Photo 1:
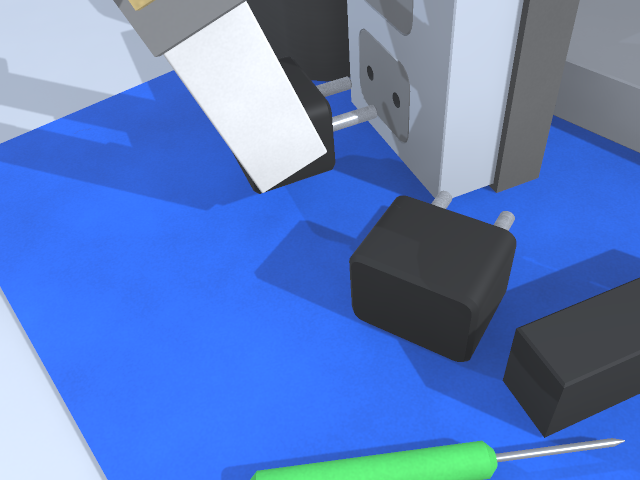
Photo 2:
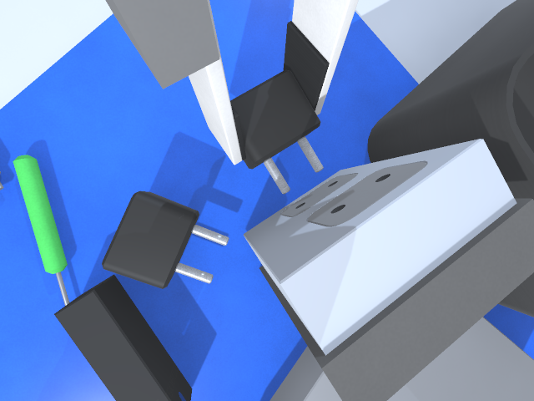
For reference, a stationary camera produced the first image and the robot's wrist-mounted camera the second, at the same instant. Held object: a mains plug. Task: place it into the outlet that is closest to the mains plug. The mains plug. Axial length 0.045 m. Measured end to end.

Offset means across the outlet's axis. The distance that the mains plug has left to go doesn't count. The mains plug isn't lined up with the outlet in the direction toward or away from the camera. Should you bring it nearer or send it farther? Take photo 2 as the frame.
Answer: Farther
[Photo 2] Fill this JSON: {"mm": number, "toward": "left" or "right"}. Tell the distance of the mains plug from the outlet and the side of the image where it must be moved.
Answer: {"mm": 2.0, "toward": "right"}
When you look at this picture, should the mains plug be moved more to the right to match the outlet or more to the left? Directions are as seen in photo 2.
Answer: right
